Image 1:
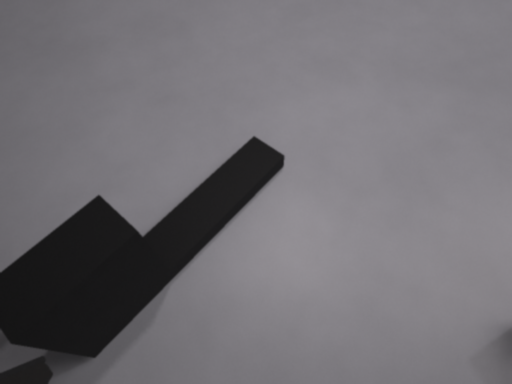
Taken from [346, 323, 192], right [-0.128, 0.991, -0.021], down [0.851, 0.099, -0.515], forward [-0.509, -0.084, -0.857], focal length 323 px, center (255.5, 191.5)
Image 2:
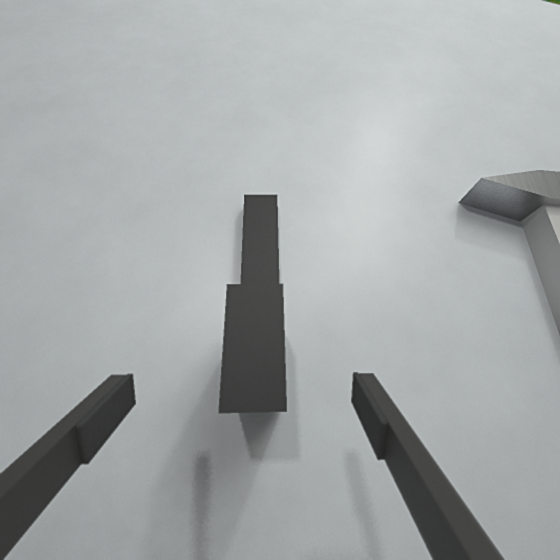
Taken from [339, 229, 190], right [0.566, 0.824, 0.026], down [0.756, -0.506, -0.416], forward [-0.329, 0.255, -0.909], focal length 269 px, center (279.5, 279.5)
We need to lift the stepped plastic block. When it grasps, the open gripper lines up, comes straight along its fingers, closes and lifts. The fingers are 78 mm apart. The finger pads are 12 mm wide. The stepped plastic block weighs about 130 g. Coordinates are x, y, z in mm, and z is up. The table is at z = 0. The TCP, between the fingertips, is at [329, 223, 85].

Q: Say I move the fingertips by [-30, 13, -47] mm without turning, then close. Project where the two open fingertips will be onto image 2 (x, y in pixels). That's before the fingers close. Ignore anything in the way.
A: [174, 330] and [311, 330]

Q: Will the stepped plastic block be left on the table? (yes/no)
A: no

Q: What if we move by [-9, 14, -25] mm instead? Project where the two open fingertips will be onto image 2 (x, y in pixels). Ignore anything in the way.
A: [181, 354] and [346, 354]

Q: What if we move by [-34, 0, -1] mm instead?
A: [102, 312] and [296, 312]

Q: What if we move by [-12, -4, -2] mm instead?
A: [113, 365] and [321, 364]

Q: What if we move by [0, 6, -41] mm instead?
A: [184, 385] and [338, 384]

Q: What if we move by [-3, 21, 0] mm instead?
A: [184, 348] and [387, 347]

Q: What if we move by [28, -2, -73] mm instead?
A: [210, 441] and [347, 439]

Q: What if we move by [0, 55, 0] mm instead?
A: [264, 306] and [451, 306]
